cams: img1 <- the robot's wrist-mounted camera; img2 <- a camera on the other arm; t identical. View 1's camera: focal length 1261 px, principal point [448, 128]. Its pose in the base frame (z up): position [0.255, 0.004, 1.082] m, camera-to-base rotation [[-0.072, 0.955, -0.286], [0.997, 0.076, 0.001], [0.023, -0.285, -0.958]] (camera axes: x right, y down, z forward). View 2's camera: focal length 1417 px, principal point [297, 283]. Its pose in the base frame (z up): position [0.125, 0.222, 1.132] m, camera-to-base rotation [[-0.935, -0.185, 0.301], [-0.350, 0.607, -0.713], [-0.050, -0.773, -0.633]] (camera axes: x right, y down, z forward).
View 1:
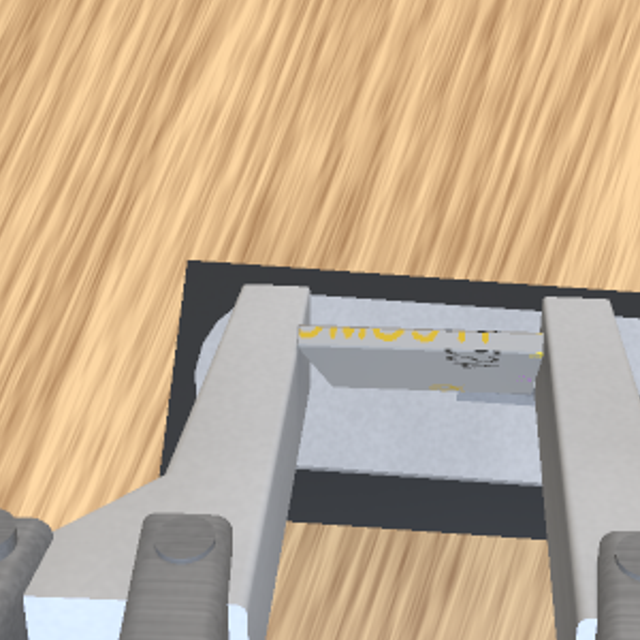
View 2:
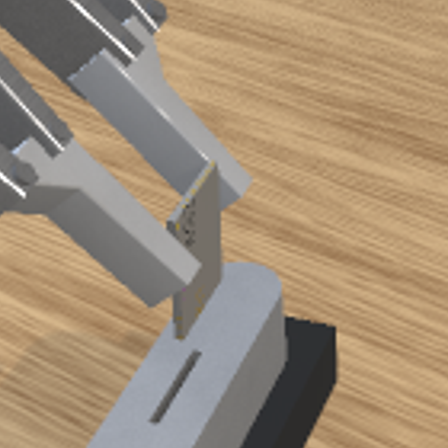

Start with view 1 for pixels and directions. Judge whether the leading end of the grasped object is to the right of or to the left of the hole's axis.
left

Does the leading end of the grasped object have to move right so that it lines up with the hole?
yes

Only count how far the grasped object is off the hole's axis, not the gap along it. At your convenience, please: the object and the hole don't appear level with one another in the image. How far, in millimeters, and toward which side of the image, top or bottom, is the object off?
Toward the top, 1 mm

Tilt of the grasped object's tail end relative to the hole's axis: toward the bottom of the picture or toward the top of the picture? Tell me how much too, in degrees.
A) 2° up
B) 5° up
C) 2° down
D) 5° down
A

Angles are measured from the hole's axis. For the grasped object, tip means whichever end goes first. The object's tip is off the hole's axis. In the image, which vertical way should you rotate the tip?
Up

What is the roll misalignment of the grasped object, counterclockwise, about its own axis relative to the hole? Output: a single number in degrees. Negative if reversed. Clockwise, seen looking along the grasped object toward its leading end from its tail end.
2

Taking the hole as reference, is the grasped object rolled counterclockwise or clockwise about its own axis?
counterclockwise

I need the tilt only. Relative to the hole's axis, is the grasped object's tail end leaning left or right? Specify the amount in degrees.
left, 3°
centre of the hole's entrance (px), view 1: [551, 397]
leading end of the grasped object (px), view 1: [432, 382]
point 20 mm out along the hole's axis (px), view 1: [569, 383]
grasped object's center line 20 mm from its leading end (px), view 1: [425, 357]
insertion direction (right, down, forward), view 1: [-0.02, 0.29, 0.96]
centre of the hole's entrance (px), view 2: [176, 386]
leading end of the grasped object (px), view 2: [199, 308]
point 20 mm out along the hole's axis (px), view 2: [166, 318]
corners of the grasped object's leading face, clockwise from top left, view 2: [214, 277], [222, 278], [183, 341], [174, 339]
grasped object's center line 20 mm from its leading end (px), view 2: [195, 236]
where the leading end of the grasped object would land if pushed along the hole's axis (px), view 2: [203, 341]
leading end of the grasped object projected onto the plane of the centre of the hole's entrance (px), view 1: [431, 389]

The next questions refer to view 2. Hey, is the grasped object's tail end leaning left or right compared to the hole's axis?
right

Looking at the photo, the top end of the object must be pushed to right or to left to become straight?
left
